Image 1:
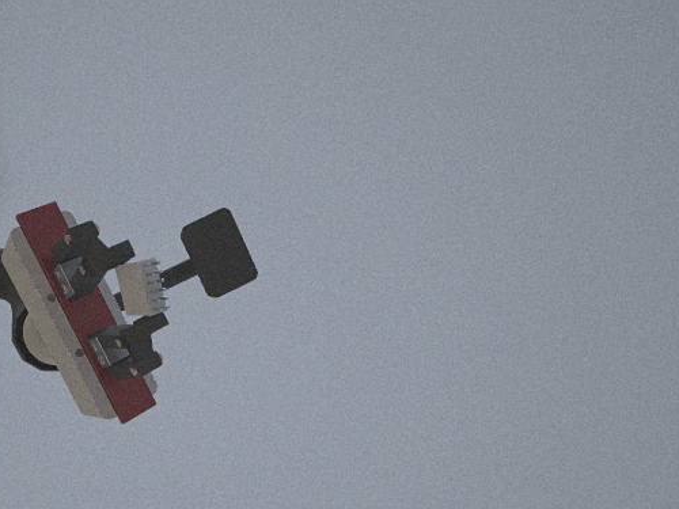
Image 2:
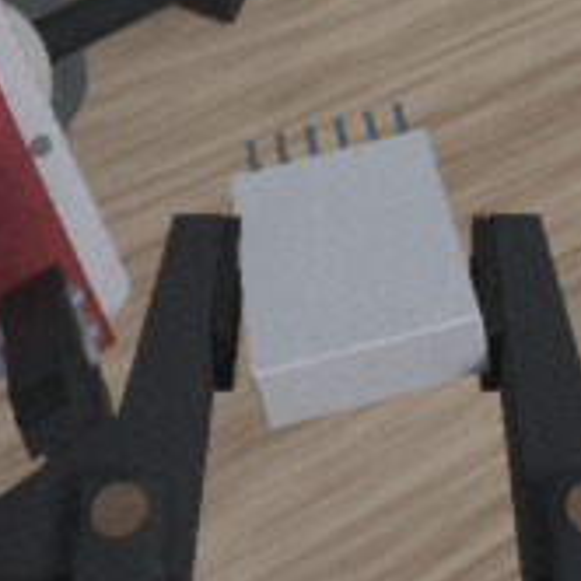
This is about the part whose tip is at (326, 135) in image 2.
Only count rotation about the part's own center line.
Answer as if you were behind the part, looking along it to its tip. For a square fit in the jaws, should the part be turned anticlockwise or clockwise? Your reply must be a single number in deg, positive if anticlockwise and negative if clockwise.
-10
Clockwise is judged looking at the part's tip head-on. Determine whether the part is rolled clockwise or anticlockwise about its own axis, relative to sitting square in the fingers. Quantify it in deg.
Clockwise, 10 degrees
